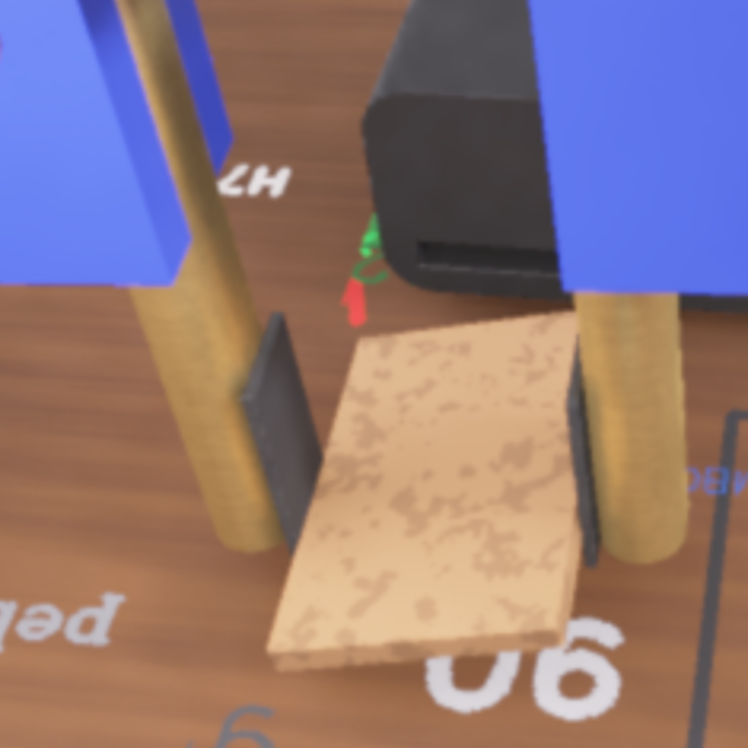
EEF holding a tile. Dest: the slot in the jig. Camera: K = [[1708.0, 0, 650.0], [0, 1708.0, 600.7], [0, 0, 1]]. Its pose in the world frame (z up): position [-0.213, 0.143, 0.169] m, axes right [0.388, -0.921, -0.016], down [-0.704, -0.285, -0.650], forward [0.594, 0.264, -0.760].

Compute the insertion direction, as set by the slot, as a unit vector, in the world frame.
[0.96, 0.27, 0.00]
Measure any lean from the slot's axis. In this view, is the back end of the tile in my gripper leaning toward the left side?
No
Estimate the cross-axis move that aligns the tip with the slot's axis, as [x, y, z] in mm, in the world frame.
[1.6, -5.7, 0.4]
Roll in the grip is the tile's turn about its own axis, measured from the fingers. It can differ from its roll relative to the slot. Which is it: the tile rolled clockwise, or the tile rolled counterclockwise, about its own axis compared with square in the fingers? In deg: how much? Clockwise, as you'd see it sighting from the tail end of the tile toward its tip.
counterclockwise, 10 degrees
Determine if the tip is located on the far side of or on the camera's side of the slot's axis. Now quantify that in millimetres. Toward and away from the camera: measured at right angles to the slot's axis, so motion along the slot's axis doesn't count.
far side, 2.0 mm
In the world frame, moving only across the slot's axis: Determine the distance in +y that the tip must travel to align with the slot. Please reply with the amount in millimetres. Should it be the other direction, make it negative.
-5.7
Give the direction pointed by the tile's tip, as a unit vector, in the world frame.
[0.95, 0.31, 0.00]
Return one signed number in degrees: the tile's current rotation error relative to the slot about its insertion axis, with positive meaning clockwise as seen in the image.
-12
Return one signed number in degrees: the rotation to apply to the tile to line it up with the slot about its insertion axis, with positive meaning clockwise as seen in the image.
12
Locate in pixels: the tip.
(485, 333)
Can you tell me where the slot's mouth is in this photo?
(541, 262)
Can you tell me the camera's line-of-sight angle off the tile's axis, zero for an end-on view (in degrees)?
42 degrees
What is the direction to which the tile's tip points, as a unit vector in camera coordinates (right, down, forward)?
[0.09, -0.76, 0.65]
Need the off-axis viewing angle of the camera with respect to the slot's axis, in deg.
40 degrees
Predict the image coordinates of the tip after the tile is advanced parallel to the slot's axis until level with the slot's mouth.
(506, 262)
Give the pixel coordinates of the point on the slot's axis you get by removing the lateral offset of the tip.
(522, 333)
